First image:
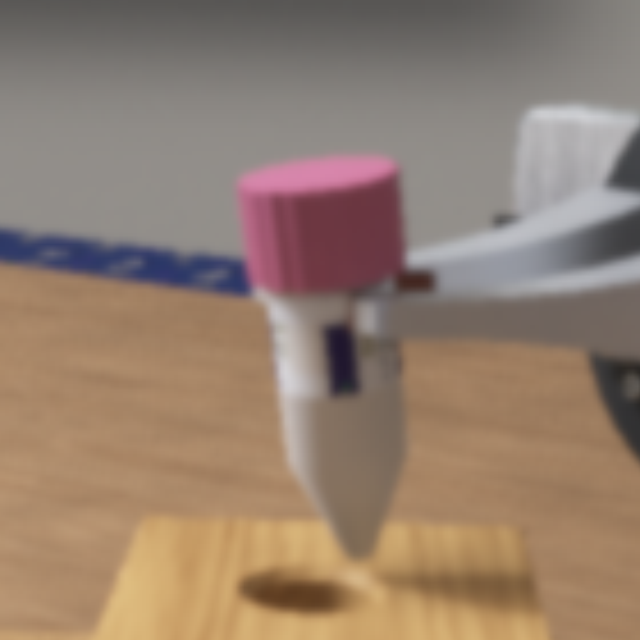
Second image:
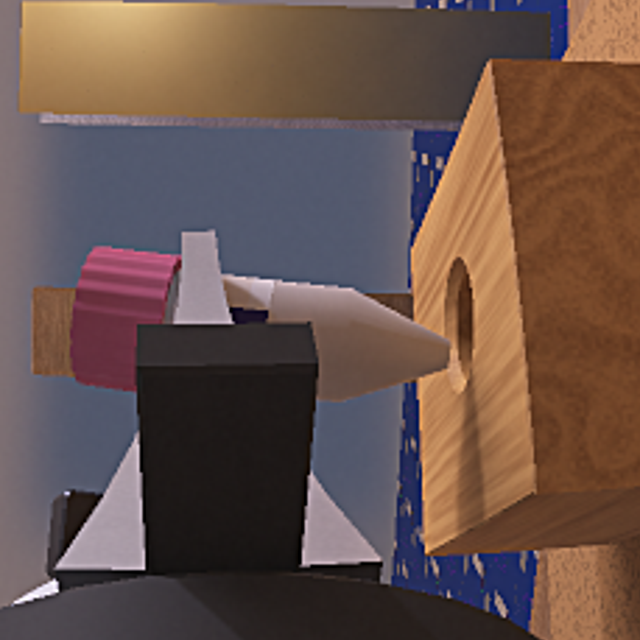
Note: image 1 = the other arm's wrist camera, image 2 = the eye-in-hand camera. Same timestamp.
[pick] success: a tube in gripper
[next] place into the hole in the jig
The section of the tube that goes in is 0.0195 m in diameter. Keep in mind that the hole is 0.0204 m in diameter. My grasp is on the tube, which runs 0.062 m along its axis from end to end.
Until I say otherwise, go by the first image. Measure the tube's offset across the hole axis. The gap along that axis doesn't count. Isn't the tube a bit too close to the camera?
No
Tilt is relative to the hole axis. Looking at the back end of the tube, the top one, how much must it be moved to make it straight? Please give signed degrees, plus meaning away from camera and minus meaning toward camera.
+5°
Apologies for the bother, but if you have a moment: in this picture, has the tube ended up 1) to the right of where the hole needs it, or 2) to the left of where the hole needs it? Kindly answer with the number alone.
1
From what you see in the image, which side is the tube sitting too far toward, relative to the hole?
The right
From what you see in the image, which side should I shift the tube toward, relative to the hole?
The left
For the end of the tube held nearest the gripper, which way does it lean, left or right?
left
